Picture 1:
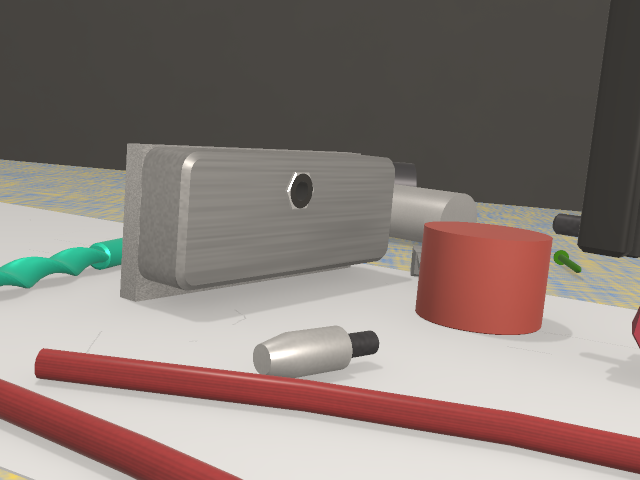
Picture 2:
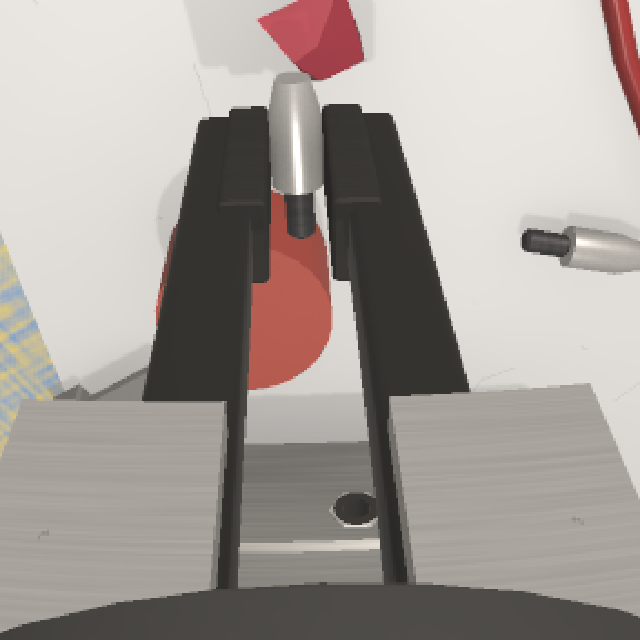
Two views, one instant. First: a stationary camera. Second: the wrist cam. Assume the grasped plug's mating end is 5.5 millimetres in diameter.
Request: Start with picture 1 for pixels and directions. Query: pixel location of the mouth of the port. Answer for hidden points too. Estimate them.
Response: (301, 191)
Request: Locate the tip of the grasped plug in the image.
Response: (555, 223)
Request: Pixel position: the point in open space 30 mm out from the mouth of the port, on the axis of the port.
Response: (383, 203)
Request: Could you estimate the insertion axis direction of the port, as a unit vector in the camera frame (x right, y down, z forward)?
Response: [-0.79, -0.16, 0.59]
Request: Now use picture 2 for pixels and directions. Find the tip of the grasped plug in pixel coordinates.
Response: (301, 233)
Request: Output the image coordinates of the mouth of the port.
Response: (356, 508)
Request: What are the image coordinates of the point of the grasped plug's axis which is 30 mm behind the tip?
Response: (292, 86)
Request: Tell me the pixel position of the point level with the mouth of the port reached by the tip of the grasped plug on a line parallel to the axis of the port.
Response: (305, 511)
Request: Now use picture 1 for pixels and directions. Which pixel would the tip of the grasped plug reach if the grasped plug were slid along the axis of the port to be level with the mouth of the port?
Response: (325, 189)
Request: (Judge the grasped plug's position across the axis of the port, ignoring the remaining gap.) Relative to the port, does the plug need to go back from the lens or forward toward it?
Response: Forward toward the lens, 11.8 mm.
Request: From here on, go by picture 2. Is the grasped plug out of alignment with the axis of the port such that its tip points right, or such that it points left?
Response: right
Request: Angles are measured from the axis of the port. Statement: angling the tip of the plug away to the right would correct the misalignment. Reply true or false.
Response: false
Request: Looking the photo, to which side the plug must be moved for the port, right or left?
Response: Right
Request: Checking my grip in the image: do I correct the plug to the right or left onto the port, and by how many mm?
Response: Right, 11.9 mm
